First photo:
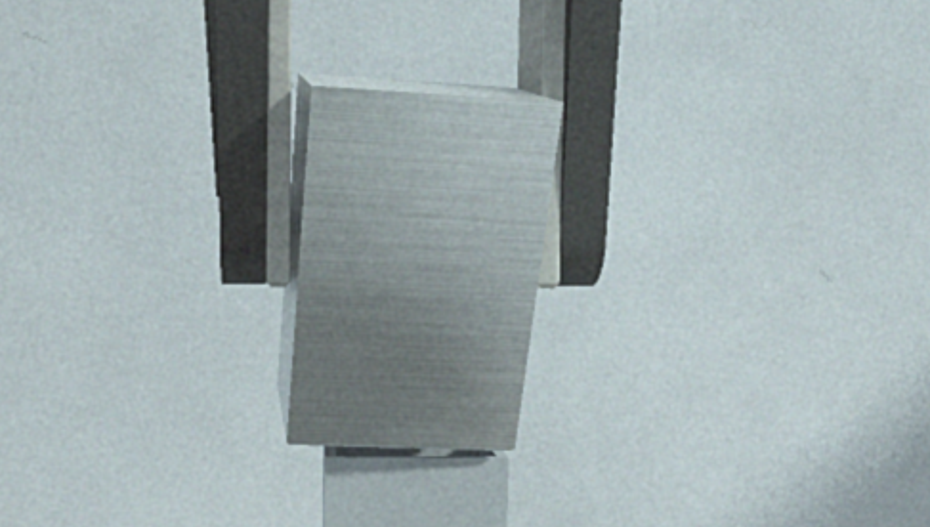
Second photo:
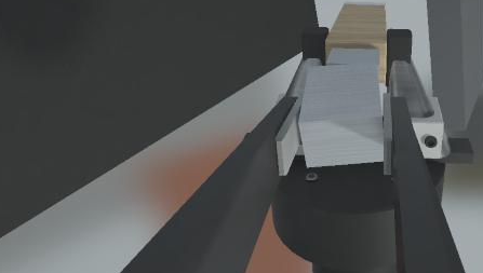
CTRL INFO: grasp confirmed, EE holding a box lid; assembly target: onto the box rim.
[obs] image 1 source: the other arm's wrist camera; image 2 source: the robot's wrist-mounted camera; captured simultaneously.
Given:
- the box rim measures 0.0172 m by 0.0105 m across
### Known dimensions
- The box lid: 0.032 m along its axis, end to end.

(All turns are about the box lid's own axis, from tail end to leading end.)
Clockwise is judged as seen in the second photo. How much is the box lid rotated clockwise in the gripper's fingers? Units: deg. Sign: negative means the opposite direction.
-3

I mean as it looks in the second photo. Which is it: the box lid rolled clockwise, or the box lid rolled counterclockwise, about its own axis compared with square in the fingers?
counterclockwise
